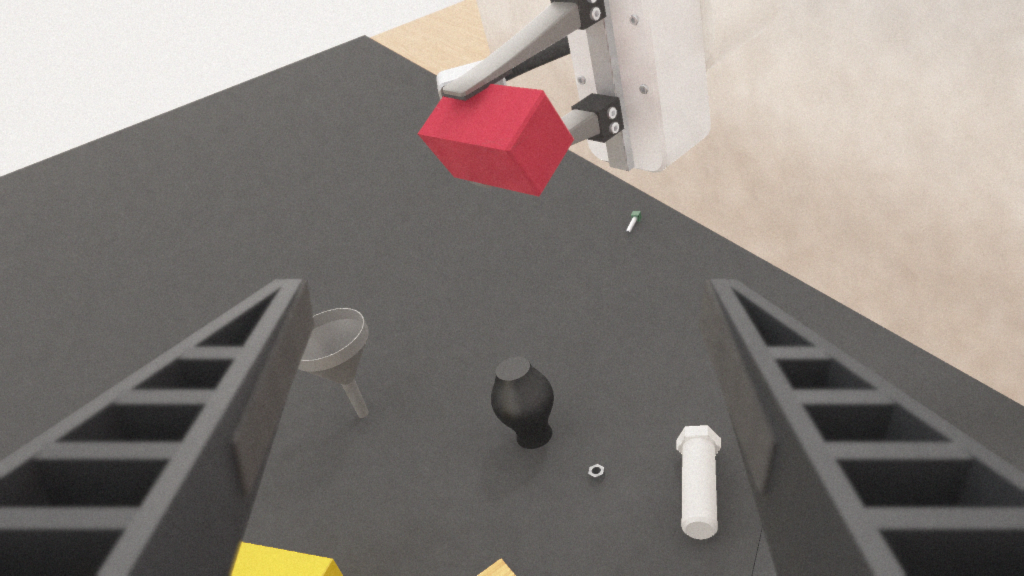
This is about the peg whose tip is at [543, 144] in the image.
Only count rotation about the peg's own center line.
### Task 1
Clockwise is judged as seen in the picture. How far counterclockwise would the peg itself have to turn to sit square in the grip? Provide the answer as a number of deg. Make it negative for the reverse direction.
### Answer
-24

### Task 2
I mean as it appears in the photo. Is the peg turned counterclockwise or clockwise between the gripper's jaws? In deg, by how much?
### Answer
counterclockwise, 24°

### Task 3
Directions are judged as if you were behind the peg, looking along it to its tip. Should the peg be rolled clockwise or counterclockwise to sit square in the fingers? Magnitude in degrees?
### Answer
counterclockwise, 24°
